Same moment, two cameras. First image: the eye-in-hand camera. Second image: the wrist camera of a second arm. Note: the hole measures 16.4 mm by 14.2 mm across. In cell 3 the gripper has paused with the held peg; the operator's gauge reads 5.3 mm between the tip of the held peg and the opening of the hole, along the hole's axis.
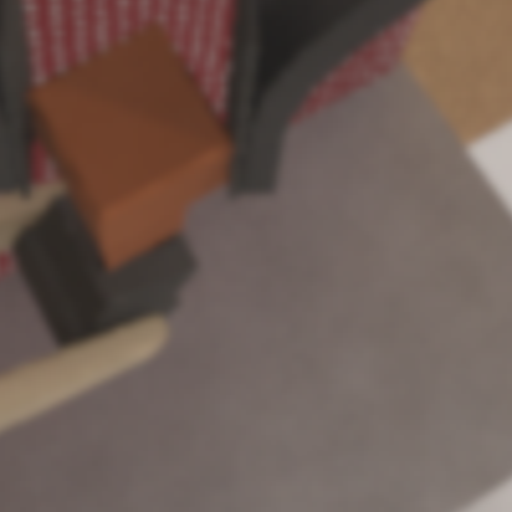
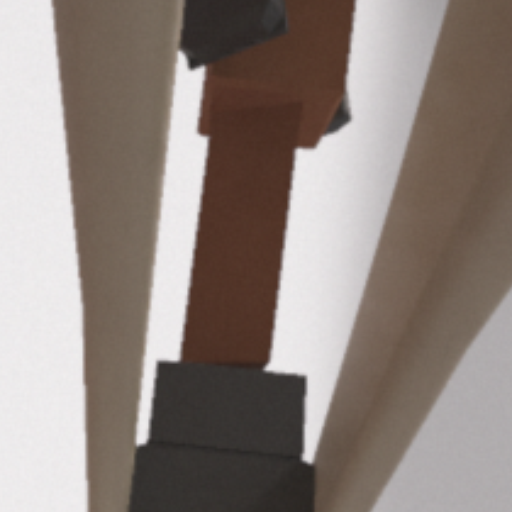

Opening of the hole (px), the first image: [127, 231]
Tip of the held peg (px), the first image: [133, 227]
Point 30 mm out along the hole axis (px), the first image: [183, 157]
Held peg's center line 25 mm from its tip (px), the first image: [132, 189]
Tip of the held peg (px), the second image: [234, 369]
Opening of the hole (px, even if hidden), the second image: [223, 400]
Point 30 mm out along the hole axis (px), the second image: [235, 251]
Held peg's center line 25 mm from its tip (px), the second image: [253, 217]
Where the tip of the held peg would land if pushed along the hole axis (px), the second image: [232, 397]
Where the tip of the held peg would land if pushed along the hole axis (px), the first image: [124, 239]

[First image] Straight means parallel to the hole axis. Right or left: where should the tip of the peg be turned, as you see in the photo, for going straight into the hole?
left

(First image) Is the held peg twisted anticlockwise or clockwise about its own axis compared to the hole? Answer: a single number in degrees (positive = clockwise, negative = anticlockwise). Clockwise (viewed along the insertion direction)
-3

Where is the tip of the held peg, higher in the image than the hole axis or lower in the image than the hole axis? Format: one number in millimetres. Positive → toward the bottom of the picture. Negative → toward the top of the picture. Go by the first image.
1.6

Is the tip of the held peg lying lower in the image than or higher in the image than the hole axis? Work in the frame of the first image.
Lower

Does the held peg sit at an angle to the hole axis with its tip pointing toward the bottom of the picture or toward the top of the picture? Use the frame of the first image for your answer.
Up

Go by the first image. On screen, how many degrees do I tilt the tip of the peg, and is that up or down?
11°, down
